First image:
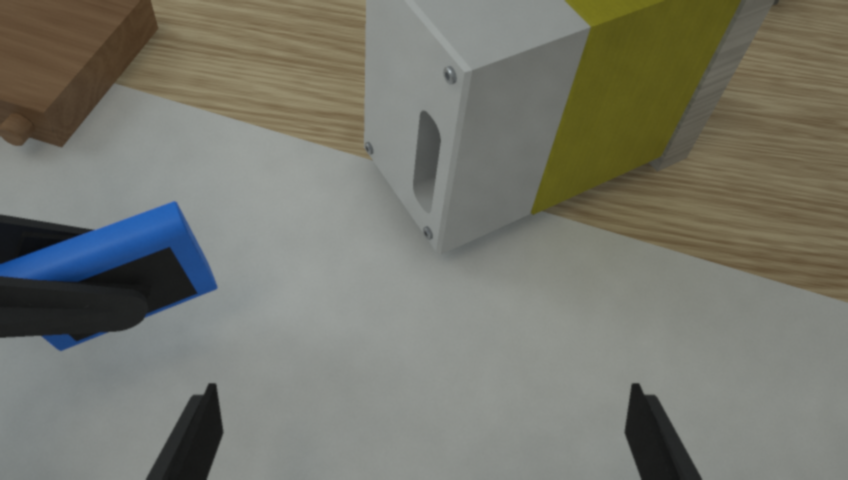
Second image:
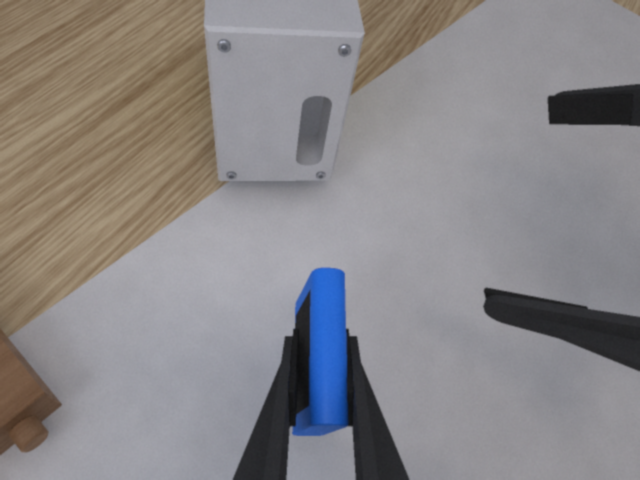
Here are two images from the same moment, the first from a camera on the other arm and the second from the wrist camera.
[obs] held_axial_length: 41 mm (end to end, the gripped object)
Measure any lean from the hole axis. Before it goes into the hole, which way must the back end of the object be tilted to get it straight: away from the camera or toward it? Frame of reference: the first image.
The back end must be tilted 7° toward the camera.
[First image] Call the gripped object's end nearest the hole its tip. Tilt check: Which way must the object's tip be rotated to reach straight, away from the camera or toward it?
The tip must be rotated 7° away from the camera.
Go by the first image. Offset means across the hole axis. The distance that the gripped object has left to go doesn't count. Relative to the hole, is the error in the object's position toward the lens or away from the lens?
Away from the lens
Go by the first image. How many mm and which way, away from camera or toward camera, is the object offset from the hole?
3.4 mm away from the camera.
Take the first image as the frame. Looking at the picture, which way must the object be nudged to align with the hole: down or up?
Down
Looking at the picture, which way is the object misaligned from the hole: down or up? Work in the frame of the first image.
Up
